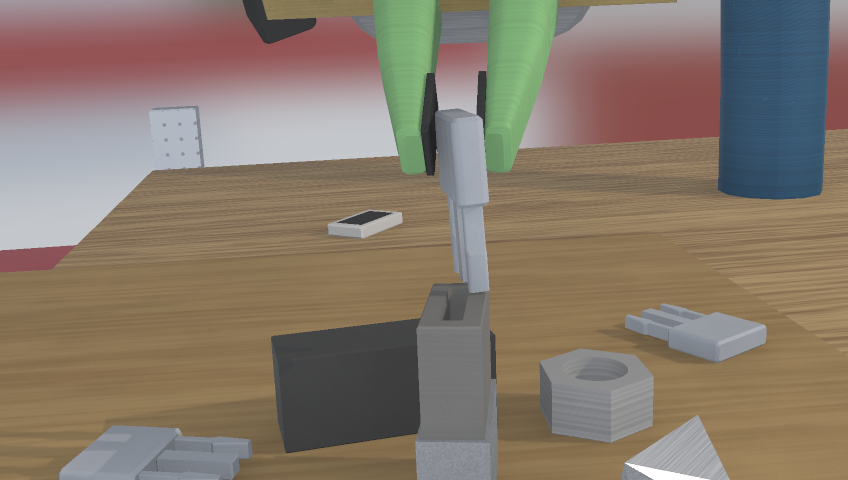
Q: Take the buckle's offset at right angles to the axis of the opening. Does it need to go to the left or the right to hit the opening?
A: left

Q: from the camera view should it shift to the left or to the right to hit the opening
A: to the left

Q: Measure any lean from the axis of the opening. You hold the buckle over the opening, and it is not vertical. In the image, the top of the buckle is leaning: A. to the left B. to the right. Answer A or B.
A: A

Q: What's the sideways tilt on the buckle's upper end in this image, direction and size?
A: Left, 3°

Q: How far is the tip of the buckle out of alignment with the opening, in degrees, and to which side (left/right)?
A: 3 degrees, right

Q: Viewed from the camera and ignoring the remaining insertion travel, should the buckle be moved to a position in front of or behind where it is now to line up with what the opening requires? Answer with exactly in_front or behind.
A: in_front
